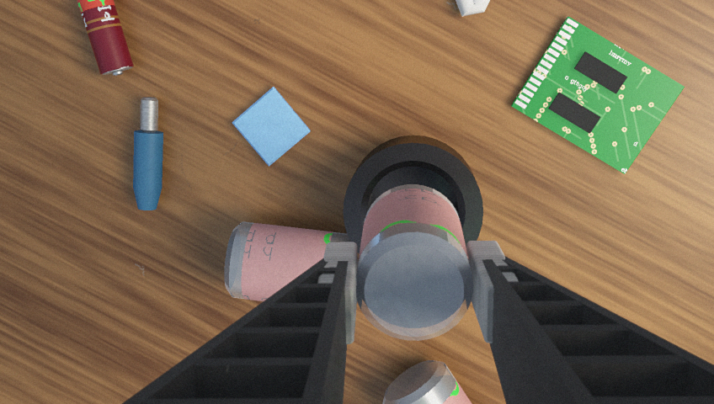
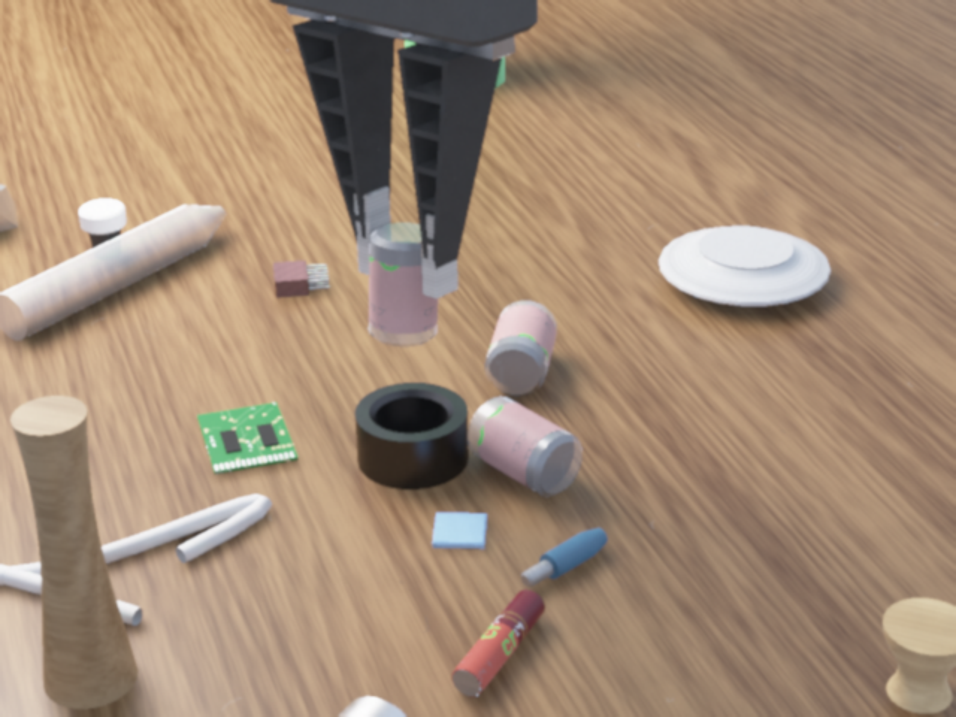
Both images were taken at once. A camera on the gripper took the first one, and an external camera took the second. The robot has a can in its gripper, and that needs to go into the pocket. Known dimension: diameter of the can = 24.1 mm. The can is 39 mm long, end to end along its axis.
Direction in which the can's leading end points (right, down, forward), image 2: [-0.04, 0.91, 0.41]
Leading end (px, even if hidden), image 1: (411, 228)
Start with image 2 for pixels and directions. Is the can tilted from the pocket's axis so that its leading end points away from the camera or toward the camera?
Toward
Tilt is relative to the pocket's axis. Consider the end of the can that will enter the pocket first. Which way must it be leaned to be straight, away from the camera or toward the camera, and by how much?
Away from the camera, 5°
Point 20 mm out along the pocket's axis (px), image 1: (411, 228)
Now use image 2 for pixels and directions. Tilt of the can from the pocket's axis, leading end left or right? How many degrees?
3° left
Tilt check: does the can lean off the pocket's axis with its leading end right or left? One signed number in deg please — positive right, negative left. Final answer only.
-3
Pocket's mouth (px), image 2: (411, 411)
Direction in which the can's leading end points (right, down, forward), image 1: [0.06, -0.30, 0.95]
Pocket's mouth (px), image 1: (412, 212)
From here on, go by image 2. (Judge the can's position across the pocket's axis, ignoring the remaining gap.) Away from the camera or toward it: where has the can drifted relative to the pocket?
Toward it
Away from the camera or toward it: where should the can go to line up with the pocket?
Away from it
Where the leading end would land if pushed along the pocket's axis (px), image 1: (413, 202)
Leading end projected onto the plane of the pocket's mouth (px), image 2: (405, 414)
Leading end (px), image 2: (402, 335)
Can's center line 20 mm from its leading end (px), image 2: (404, 282)
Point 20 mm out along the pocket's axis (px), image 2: (409, 363)
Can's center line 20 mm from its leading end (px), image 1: (412, 257)
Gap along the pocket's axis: 3.3 cm
